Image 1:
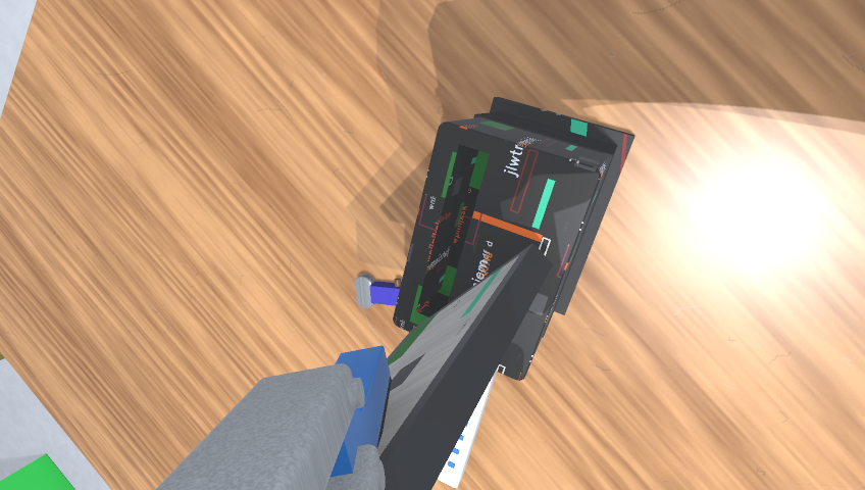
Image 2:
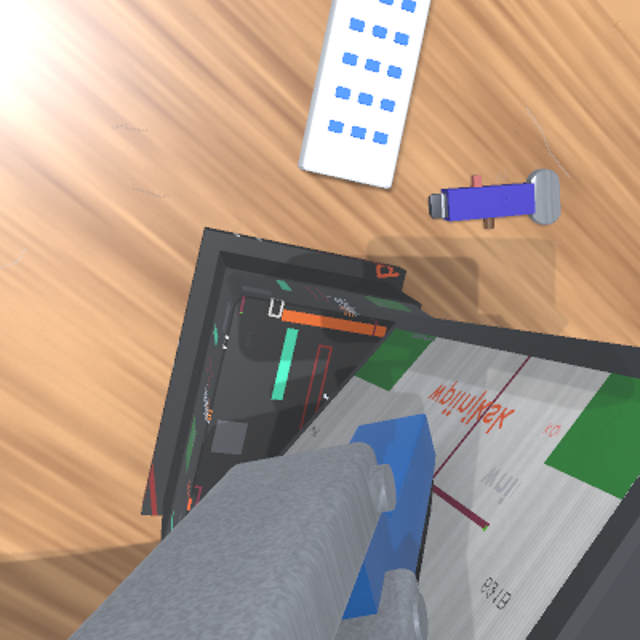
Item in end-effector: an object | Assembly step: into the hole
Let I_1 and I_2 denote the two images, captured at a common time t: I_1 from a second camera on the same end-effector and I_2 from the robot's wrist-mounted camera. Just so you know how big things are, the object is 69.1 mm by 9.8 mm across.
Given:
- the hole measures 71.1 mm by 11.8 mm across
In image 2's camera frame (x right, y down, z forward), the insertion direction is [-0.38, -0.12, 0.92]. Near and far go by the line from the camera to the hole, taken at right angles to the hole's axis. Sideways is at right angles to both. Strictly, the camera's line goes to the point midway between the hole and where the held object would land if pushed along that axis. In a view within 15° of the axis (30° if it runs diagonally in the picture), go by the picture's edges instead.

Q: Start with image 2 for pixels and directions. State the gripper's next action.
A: Swing the object's back end 6.3 degrees to the left and 6.1 degrees further from the camera, pivoting on its tip. Twist it 32.5 degrees anticlockwise, as seen from its back end. Shift the object 2.7 mm to the right and 24.3 mm further from the camera. Then push it straight in.
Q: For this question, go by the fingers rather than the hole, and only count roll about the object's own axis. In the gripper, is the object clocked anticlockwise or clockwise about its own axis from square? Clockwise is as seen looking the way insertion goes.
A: Anticlockwise
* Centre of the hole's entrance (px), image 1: [449, 239]
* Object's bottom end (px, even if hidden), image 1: [475, 299]
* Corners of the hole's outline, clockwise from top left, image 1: [459, 144], [489, 154], [441, 322], [416, 311]
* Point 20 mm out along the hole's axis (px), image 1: [429, 254]
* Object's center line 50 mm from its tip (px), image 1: [414, 382]
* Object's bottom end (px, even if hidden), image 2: [324, 430]
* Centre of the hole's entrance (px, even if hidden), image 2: [370, 495]
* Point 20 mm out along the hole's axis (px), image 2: [389, 529]
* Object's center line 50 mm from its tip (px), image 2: [382, 478]
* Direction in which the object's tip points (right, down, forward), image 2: [-0.43, 0.02, 0.90]
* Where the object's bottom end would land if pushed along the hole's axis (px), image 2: [320, 423]
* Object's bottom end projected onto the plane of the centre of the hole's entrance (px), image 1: [479, 295]
